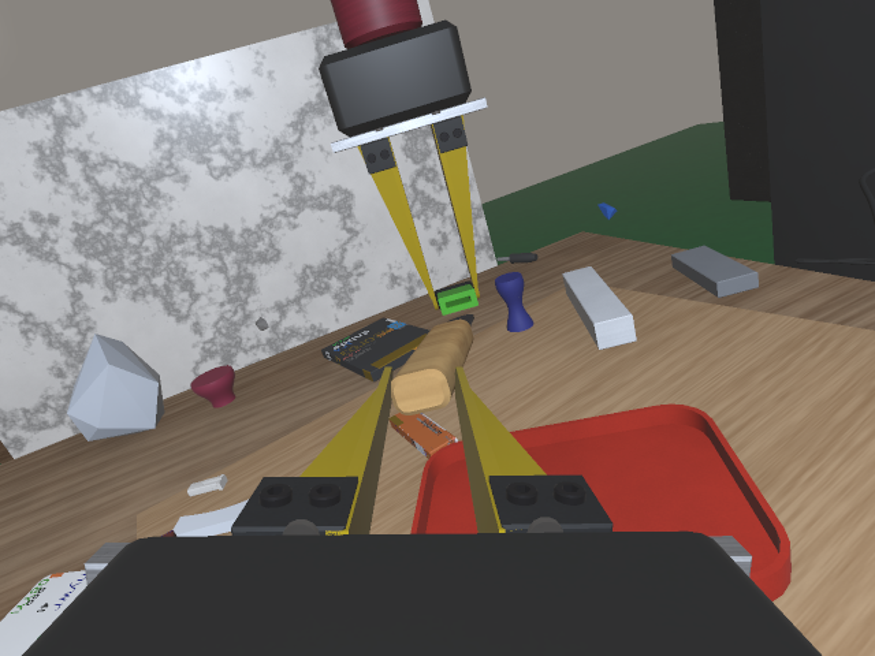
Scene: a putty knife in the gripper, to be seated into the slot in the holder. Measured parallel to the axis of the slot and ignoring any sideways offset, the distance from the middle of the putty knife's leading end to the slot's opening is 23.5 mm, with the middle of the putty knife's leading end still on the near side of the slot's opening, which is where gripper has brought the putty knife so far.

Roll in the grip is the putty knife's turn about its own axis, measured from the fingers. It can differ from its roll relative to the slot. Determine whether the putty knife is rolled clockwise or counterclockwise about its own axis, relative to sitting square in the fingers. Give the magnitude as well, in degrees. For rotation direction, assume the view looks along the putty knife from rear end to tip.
17 deg counterclockwise
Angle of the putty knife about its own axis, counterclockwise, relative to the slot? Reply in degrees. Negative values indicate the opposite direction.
+1
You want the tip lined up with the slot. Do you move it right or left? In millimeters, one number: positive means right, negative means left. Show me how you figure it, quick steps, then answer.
Tip at (462, 316), slot at (458, 302)
Gap along the axis ≈ 23.5 mm
Pushed straight in, it lands at (460, 310)
Its miss has a component of 1.8 px right
Scale that way ≈ 1.63 px/mm
Offset = 1.8 / 1.63 = 1.1 mm
So: -1.1
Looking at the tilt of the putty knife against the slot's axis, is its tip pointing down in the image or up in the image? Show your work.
Tip at (462, 316)
50 mm back along its center line: (450, 338)
If it were straight, that would be at (470, 333)
The difference has a component of 4.6 px down in the image
At about 2.05 px/mm, that's 4.6 / 2.05 = 2.2 mm
Its rear end leans asin(2.2 / 50) = 3° that way, so its tip points up in the image
So: up
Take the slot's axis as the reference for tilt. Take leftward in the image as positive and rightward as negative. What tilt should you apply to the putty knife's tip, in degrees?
11°
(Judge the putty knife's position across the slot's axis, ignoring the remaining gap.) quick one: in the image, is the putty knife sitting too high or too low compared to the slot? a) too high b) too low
b
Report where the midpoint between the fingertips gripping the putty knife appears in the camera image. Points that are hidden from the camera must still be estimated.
(423, 379)
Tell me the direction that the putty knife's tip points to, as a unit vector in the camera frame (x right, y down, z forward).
[0.16, -0.23, 0.96]
